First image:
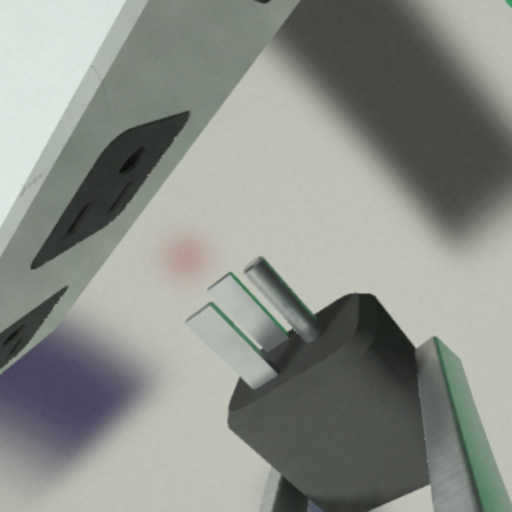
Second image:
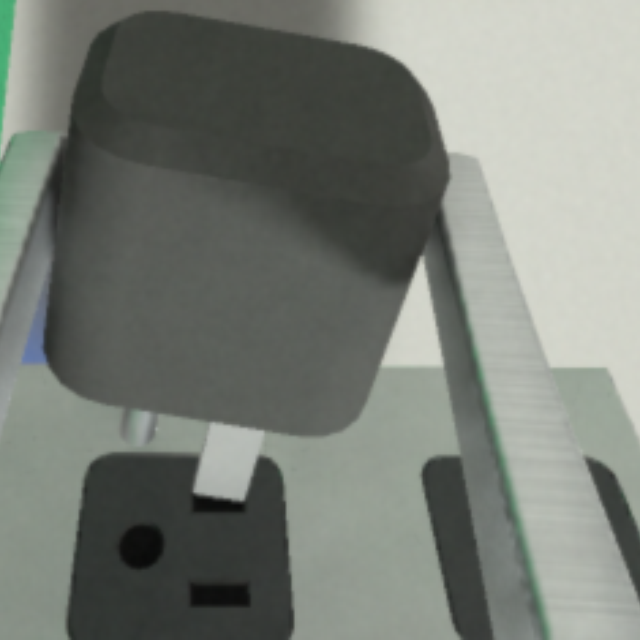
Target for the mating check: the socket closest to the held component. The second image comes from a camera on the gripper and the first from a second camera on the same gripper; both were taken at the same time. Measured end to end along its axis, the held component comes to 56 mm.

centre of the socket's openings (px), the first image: [116, 186]
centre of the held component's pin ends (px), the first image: [227, 280]
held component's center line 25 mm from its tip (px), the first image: [312, 370]
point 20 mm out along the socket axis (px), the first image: [211, 266]
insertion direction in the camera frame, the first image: [-0.71, -0.64, -0.31]
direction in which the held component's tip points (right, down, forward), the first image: [-0.59, -0.71, -0.38]
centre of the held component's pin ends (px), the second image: [181, 439]
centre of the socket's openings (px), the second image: [182, 544]
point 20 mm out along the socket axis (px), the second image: [182, 456]
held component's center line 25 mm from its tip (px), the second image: [214, 301]
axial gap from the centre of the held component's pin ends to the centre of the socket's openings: 24 mm
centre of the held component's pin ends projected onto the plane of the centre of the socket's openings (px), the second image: [180, 545]
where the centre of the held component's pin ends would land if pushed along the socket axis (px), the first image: [116, 186]

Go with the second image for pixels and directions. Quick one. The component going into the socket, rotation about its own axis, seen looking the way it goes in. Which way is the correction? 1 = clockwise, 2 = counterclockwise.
2

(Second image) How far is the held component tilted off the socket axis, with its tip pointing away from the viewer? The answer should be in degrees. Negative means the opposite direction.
-0.7

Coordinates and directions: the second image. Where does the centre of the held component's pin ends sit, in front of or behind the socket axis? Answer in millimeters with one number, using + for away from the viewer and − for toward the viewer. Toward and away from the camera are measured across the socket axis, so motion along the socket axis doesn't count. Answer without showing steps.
0

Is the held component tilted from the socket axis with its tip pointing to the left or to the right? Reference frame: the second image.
left

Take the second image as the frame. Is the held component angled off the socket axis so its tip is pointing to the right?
no
